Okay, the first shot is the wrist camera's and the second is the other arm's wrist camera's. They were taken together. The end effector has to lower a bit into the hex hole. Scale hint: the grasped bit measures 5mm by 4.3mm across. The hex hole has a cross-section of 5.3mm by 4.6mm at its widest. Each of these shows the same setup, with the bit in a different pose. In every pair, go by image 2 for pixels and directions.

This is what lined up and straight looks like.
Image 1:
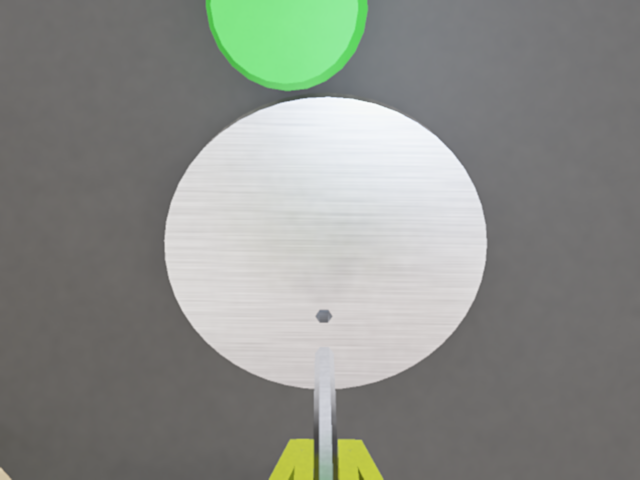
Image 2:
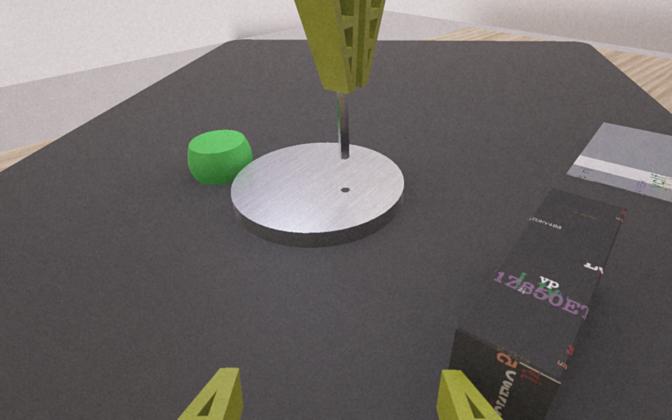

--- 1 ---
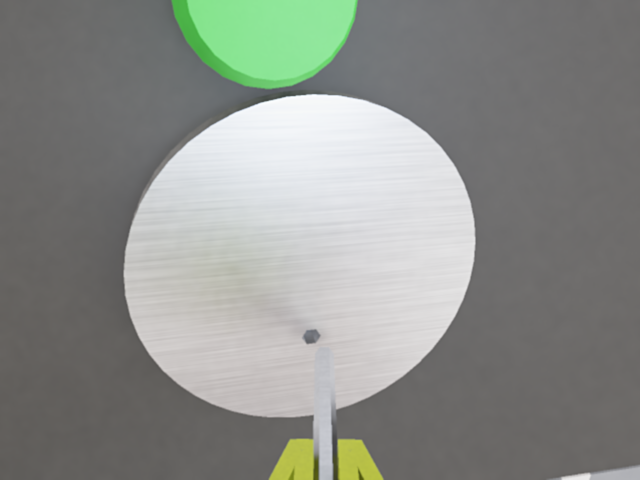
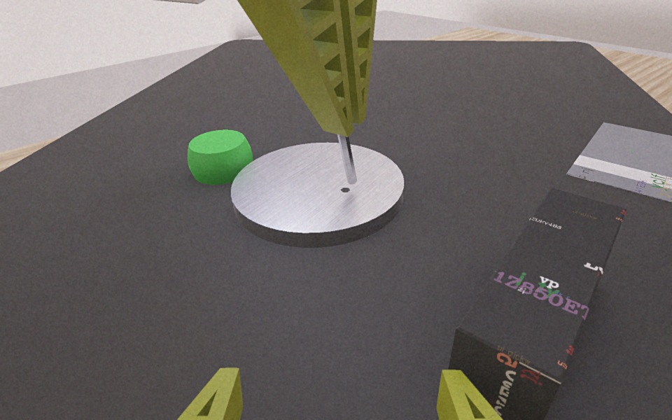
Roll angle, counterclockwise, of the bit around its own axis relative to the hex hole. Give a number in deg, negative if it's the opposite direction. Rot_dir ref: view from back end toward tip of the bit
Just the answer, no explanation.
0
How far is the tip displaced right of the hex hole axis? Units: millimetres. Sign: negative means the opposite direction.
+3.7
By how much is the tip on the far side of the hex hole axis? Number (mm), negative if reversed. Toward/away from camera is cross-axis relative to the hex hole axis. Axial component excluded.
+0.6
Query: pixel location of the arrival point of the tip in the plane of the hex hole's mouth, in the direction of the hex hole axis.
[352, 189]
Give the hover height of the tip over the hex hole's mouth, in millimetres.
4.3 mm

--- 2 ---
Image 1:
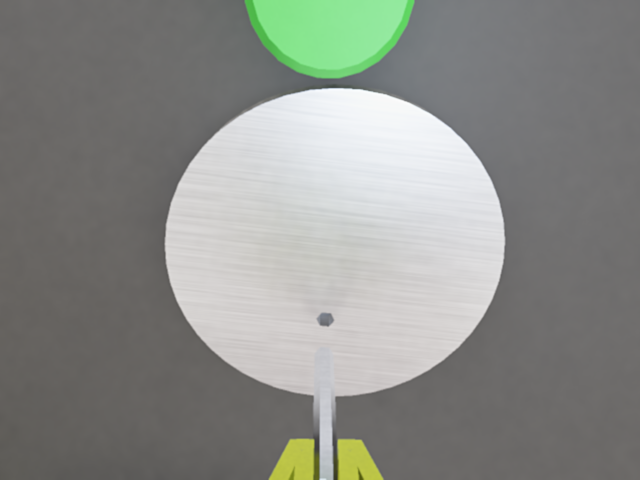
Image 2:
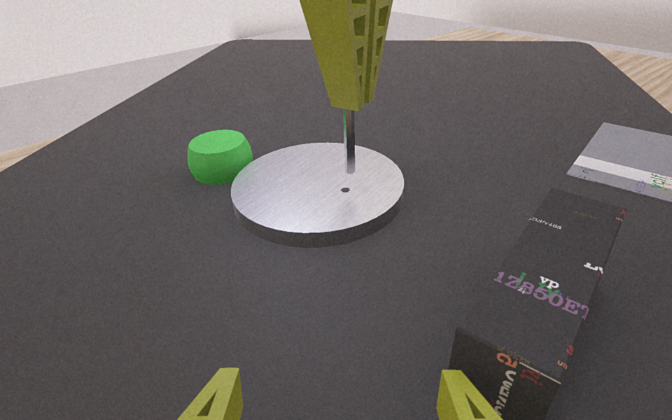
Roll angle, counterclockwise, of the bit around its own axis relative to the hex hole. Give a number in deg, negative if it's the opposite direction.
+2
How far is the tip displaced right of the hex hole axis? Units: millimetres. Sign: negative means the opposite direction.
+2.6
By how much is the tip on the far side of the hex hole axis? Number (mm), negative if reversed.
-2.0
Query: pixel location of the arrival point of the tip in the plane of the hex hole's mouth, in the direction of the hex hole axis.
[350, 191]
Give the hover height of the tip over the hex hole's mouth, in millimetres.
11.4 mm

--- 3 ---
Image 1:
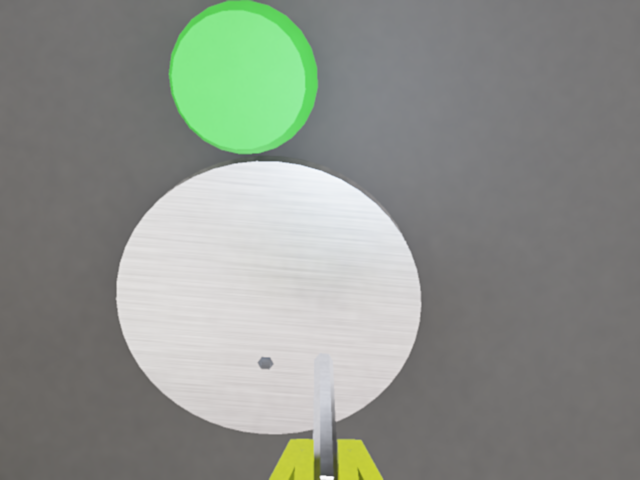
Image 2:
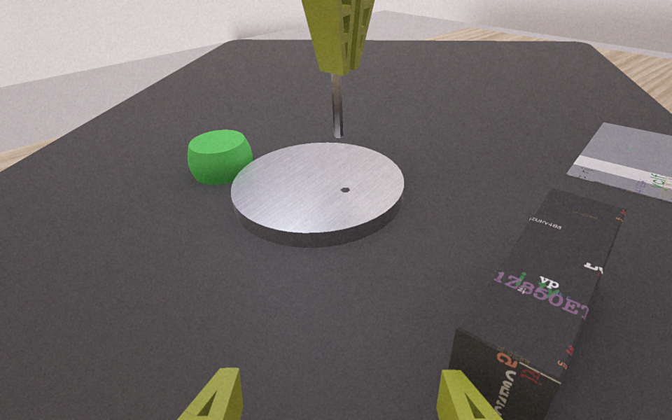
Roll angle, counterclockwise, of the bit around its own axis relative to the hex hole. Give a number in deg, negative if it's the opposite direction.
-1
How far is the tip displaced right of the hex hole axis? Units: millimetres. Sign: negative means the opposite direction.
-2.5
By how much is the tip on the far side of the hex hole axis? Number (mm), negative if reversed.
+22.4
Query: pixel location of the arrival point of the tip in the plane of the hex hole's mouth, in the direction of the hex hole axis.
[339, 168]
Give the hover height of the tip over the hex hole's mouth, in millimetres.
19.3 mm

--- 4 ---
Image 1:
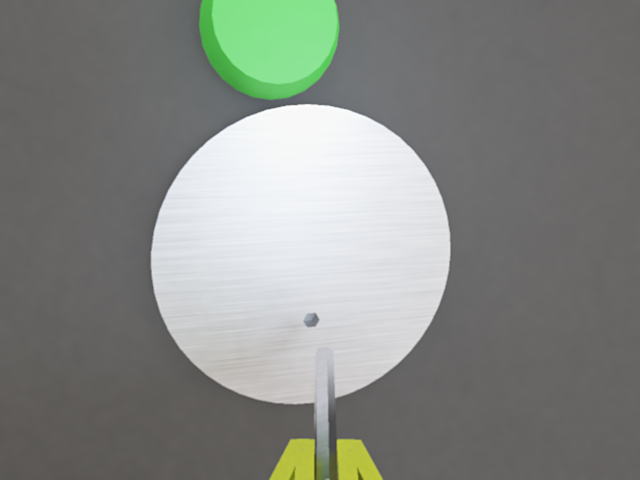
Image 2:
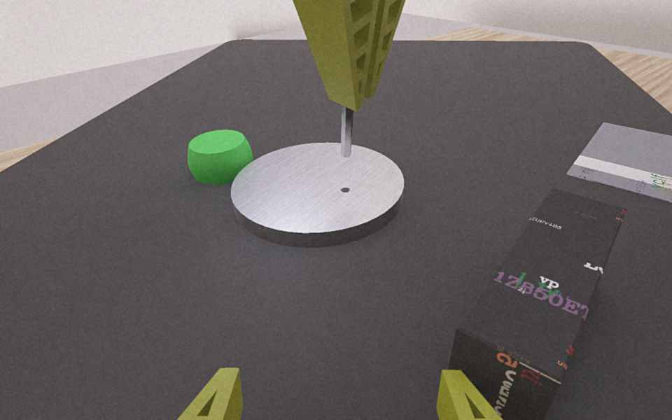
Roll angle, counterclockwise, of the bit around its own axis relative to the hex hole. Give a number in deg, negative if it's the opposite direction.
+16
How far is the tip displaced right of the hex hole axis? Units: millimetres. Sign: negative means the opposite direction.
+0.8
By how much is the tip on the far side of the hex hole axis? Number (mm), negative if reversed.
-2.1
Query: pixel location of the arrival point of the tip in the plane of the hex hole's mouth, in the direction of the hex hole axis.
[347, 192]
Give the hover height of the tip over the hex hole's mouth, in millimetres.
21.0 mm

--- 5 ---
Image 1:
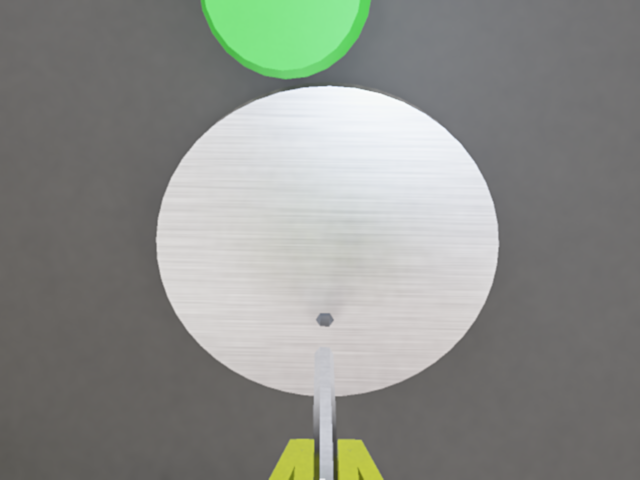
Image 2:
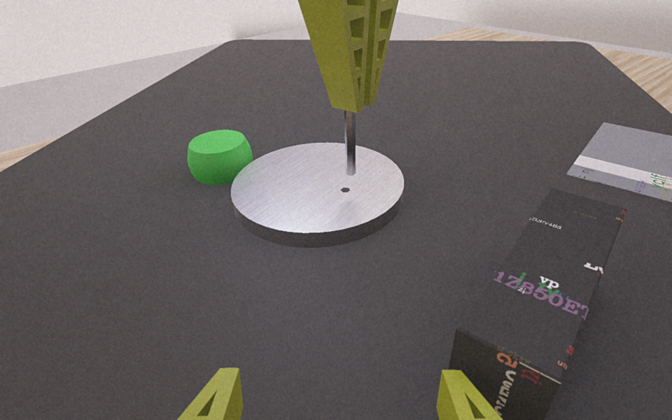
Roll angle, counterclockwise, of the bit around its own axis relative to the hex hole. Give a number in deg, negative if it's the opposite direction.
-5
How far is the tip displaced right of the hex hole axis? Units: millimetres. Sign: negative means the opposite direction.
+2.9
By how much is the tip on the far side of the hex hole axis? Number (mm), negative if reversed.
-2.2
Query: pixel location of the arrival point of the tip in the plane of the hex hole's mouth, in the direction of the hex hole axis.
[351, 192]
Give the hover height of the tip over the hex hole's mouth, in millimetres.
10.6 mm
